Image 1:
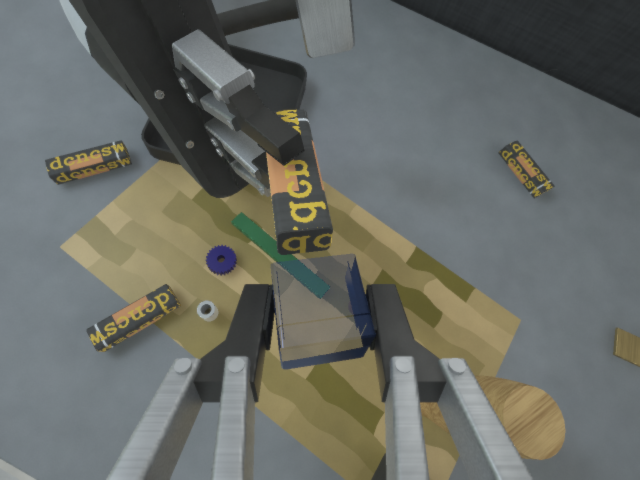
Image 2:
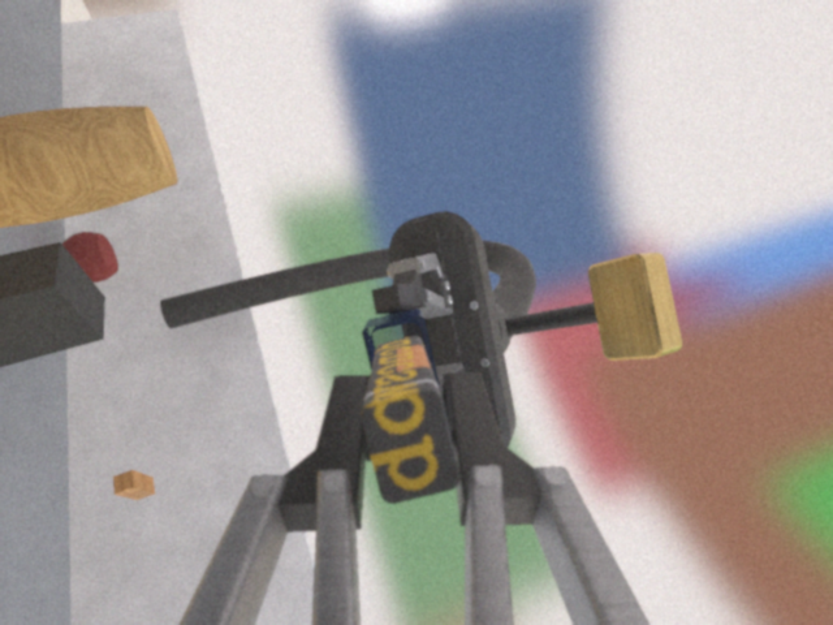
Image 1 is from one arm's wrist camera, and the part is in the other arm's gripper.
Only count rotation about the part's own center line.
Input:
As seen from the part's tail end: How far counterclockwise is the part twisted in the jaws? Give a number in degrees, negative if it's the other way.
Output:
+12

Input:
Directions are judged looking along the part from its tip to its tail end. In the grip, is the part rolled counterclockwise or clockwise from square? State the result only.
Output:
clockwise

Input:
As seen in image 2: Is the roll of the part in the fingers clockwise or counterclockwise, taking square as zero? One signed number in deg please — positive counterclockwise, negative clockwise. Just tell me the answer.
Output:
+12

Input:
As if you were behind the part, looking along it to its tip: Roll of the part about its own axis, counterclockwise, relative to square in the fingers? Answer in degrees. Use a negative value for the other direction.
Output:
+12
